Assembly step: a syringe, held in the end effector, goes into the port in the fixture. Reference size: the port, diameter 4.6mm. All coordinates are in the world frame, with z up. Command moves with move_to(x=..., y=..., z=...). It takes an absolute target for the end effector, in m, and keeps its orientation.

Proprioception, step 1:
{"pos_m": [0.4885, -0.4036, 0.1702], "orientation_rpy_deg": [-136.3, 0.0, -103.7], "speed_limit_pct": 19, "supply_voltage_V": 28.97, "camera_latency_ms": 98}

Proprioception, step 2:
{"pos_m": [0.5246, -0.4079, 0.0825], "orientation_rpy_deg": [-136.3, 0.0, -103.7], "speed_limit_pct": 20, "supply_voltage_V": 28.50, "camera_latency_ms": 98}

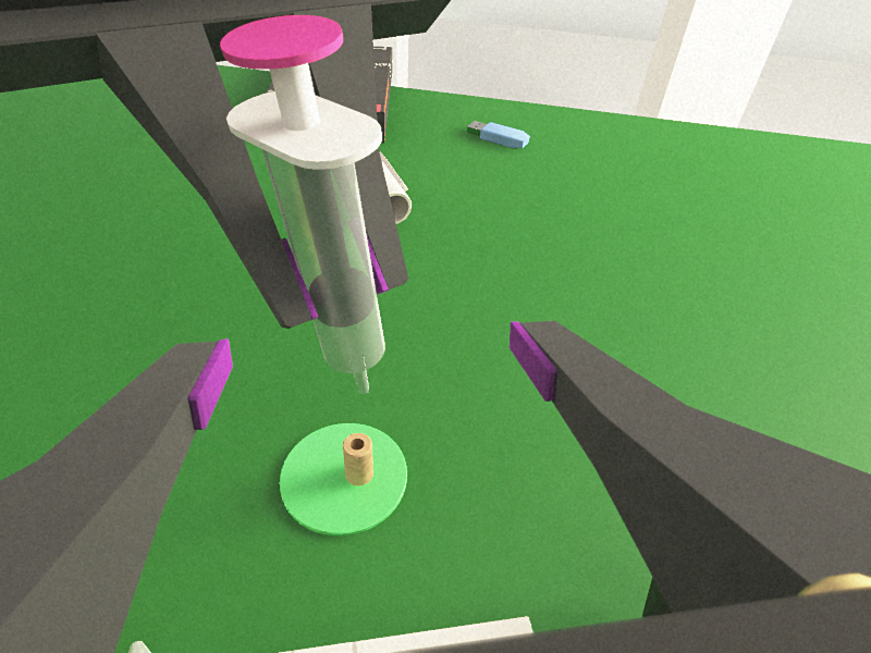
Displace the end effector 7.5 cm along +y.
move_to(x=0.5246, y=-0.3329, z=0.0825)
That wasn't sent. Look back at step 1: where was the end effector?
[0.4885, -0.4036, 0.1702]
